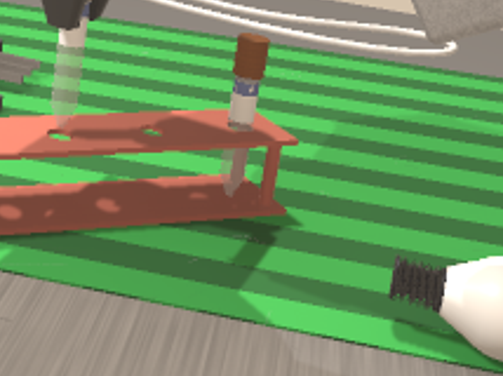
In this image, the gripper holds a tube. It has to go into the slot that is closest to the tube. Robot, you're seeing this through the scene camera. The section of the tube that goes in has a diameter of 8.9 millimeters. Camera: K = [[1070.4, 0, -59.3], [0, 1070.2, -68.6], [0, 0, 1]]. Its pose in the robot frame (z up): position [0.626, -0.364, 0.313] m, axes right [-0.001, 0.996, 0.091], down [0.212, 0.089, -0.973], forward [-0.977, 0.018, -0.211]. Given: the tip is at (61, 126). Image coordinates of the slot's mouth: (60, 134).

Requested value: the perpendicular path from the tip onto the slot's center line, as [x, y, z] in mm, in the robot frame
[0.0, 0.1, 0.0]
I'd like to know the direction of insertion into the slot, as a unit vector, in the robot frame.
[0.00, 0.00, -1.00]
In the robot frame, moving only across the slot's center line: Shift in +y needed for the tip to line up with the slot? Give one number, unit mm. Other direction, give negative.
0.1
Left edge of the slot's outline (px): (46, 132)
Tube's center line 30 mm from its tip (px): (71, 43)
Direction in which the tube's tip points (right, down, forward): [-0.09, 0.97, 0.20]
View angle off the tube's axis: 69°
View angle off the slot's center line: 68°
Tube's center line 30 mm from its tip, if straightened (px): (71, 43)
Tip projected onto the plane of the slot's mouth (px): (60, 134)
